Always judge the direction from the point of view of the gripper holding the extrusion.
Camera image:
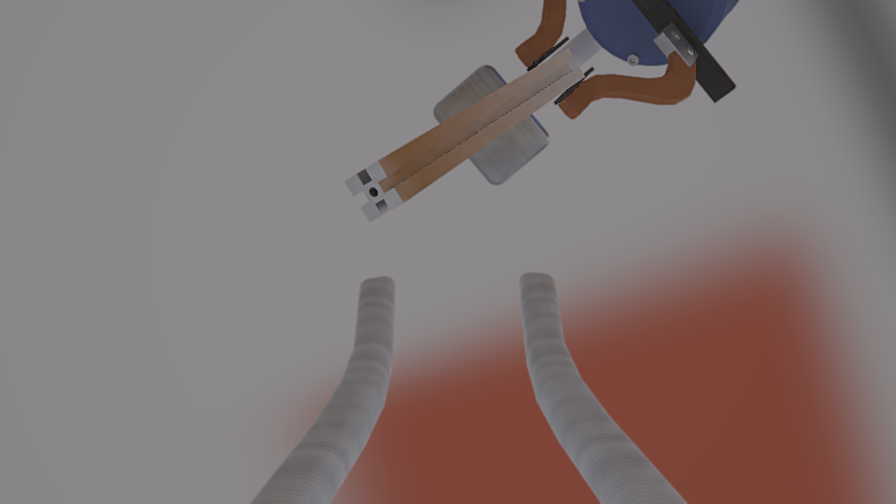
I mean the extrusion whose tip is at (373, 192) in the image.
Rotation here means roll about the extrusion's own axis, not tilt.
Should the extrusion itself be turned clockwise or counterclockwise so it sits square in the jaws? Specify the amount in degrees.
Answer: Clockwise, 9 deg
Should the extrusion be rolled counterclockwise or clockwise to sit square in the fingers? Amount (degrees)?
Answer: Clockwise, 9 deg
